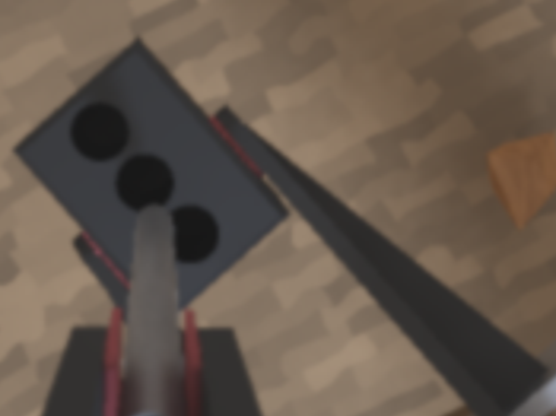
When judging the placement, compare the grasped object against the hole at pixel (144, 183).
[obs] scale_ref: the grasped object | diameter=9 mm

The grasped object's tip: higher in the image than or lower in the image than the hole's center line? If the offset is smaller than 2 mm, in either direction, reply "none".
Lower
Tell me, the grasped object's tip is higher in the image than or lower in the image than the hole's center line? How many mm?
Lower, 7.6 mm
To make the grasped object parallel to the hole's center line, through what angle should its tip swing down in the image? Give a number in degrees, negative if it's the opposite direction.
0
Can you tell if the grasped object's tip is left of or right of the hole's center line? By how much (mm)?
Right, 2.6 mm
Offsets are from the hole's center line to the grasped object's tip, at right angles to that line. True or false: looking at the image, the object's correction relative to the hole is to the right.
False
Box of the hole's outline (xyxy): [115, 153, 174, 212]
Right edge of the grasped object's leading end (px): x=172, y=223
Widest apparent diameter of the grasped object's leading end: 36 px
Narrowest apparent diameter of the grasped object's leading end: 35 px
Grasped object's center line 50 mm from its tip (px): x=153, y=281
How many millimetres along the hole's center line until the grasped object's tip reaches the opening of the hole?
Can't tell exactly when looking along the axis: probably 3 to 28 mm. A look from the side would help.
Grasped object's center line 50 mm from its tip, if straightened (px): x=154, y=281
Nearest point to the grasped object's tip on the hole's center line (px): x=144, y=193
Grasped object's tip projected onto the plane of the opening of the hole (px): x=154, y=211
